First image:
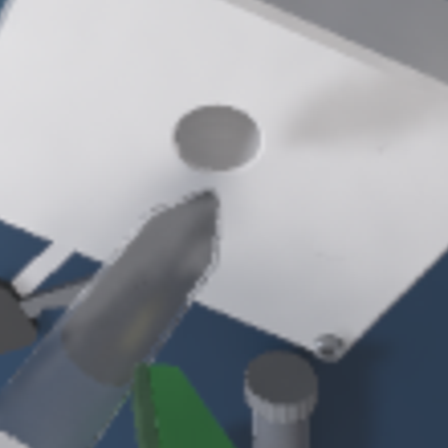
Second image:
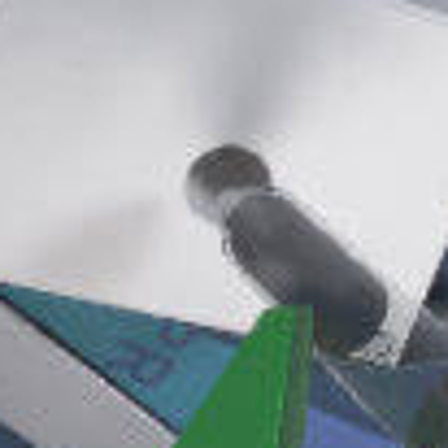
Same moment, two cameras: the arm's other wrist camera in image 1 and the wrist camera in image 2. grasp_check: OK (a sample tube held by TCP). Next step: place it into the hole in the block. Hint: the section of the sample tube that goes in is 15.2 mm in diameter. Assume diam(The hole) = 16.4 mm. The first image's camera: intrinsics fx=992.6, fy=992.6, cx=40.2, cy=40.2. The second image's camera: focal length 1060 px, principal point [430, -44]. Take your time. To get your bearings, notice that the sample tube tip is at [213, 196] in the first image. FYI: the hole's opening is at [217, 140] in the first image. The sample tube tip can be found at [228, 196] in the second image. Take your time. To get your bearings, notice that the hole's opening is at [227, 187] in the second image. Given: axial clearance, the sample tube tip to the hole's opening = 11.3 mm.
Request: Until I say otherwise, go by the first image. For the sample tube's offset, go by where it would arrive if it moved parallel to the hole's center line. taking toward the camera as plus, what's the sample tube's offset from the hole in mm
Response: -4 mm
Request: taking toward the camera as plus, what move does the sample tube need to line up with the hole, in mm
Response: +4 mm
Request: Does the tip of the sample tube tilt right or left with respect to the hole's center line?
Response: Right
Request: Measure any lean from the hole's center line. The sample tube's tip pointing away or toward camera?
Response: away
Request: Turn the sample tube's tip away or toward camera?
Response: toward
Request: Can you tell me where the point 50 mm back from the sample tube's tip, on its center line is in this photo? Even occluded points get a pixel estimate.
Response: [72, 385]
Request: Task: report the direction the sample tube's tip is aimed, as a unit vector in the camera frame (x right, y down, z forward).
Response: [0.55, -0.46, 0.70]
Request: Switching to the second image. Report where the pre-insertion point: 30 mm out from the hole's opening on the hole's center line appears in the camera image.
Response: [231, 272]
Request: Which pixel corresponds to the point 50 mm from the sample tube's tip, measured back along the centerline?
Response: [378, 340]
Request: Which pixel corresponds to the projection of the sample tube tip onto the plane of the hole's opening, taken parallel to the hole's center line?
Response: [227, 168]
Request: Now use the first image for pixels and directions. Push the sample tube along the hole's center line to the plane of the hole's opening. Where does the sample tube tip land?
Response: [215, 156]
